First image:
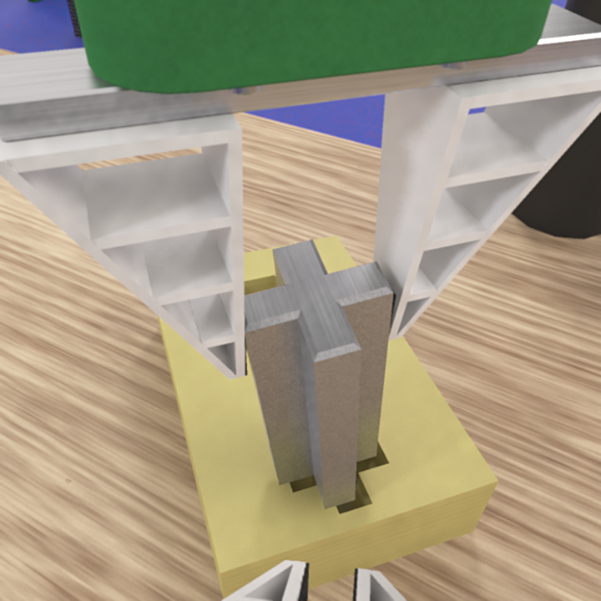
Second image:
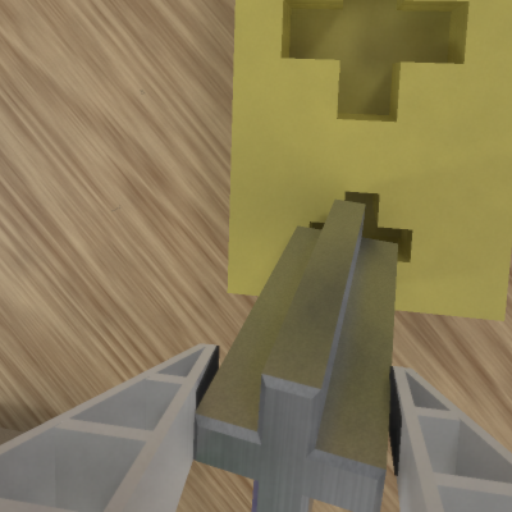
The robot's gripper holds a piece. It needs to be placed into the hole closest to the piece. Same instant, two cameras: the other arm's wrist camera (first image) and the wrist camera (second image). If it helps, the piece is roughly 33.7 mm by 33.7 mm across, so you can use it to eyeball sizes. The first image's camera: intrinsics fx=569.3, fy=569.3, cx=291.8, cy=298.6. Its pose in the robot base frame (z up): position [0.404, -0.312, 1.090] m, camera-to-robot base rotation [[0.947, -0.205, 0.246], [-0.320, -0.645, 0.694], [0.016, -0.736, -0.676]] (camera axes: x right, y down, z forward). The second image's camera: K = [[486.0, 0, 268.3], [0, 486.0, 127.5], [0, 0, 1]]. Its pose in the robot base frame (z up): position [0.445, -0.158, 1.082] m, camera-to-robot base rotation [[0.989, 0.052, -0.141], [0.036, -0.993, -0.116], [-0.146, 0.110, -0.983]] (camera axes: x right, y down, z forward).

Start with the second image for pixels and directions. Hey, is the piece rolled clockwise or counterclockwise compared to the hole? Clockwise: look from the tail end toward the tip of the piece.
Clockwise
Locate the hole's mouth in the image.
(359, 241)
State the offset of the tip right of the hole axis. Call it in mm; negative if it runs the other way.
-4.8
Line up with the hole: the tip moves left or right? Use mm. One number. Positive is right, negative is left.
4.8
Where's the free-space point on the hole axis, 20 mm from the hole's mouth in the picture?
(361, 264)
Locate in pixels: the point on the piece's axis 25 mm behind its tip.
(334, 284)
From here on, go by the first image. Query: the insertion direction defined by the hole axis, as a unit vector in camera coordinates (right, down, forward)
[-0.02, 0.74, 0.68]
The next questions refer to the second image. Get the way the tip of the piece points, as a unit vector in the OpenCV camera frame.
[0.27, -0.21, 0.94]
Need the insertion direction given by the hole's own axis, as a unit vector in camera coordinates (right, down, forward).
[0.15, -0.11, 0.98]
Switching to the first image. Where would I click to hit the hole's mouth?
(335, 463)
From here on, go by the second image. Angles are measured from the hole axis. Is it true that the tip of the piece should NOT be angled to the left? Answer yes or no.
no
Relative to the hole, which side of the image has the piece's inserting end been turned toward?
Right
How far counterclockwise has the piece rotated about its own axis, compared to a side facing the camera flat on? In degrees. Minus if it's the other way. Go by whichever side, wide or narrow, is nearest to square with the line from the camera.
9
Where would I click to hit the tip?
(345, 246)
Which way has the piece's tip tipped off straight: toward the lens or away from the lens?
Toward the lens, by 5°.
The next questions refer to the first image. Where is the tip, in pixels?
(323, 458)
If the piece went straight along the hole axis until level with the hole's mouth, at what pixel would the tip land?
(322, 467)
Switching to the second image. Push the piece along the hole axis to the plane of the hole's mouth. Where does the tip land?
(345, 241)
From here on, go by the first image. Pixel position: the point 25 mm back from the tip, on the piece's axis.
(321, 423)
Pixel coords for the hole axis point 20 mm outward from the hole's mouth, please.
(340, 429)
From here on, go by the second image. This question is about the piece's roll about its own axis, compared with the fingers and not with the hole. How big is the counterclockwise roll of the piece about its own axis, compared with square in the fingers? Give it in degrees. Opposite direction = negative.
-3
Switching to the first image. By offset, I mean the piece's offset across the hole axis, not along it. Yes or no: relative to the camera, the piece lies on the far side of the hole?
No
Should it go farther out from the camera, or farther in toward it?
Farther out from the camera, 2.3 mm.
